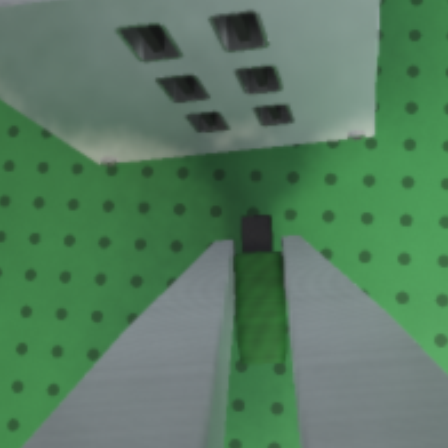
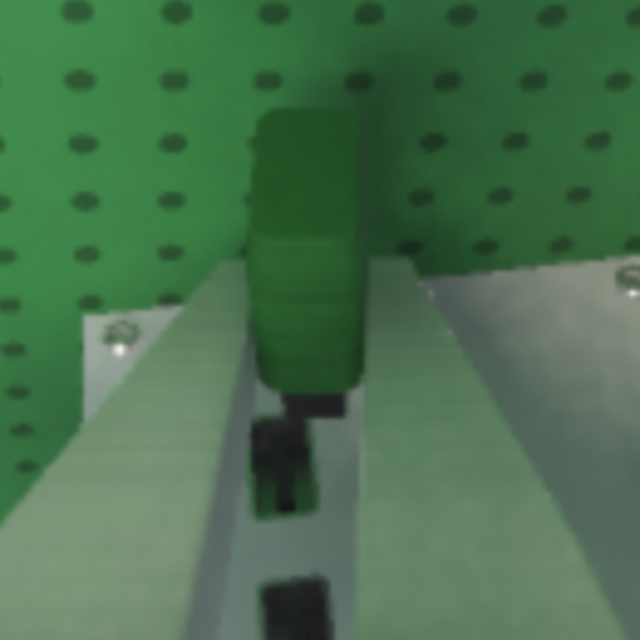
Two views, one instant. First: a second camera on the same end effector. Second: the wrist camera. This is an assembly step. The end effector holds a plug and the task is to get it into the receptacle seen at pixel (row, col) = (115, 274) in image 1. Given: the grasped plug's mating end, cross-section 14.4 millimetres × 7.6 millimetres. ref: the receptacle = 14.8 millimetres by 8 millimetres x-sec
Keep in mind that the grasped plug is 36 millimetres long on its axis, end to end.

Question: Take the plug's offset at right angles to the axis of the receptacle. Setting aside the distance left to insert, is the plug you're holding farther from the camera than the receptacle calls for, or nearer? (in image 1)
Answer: Nearer

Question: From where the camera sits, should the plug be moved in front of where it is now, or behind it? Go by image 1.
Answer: behind

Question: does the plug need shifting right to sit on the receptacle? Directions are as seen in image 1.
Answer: yes
